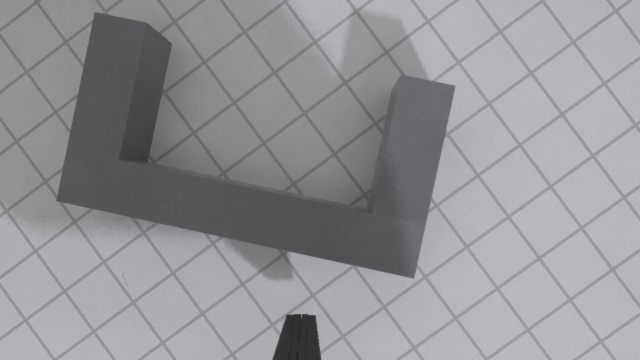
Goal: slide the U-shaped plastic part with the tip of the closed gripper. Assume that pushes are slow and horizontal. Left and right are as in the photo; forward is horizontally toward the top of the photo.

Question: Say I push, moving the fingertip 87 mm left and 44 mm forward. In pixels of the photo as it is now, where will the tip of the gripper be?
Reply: (43, 190)

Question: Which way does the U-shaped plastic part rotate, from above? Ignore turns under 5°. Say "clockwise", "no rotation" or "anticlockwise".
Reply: no rotation
